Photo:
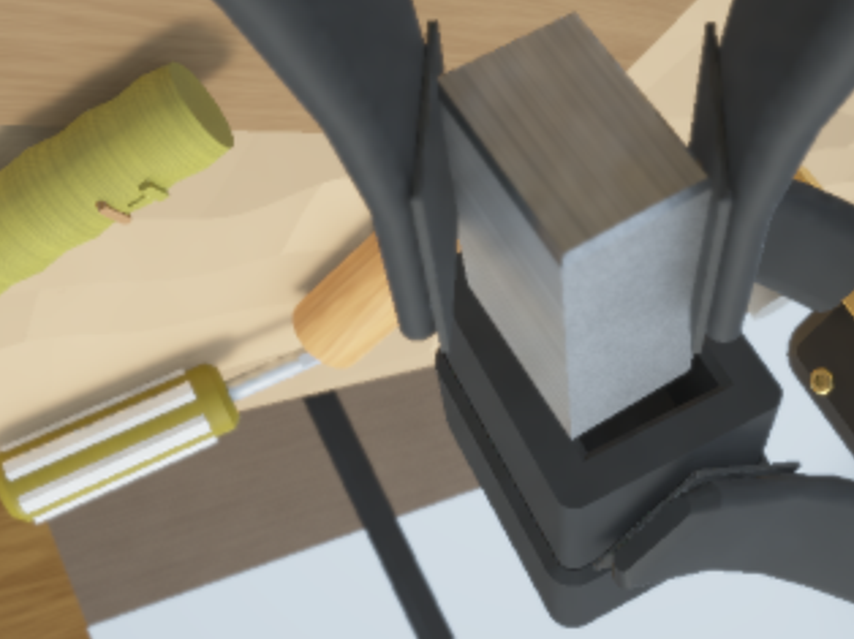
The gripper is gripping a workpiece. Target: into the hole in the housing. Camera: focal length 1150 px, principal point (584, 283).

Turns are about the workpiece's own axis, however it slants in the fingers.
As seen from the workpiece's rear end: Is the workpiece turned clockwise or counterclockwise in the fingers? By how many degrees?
32 deg counterclockwise
